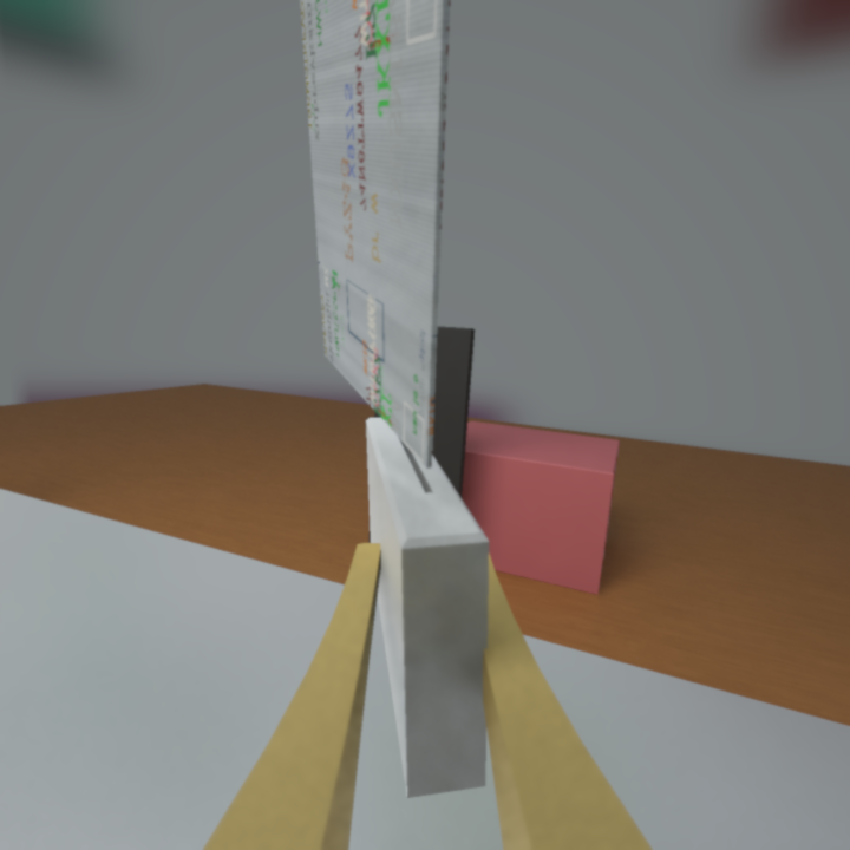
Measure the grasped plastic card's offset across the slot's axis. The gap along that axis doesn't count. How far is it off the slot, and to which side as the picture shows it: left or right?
8.2 mm to the left

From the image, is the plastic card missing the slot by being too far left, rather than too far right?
Yes

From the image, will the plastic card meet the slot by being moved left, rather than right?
No

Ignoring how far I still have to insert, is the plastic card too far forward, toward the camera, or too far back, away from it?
It's too far forward.

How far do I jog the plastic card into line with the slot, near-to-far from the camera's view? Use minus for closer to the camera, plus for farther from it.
+7.5 mm

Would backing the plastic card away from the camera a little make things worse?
No

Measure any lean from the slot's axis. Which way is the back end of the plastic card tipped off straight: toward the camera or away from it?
The back end is tipped toward the camera.

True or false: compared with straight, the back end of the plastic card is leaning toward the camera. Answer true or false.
true

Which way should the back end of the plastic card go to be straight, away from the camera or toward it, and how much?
Away from the camera, 17 degrees.

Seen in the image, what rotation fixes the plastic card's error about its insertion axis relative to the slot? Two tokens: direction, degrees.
clockwise 18

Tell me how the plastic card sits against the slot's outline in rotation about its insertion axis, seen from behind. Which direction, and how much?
Counterclockwise, 18 degrees
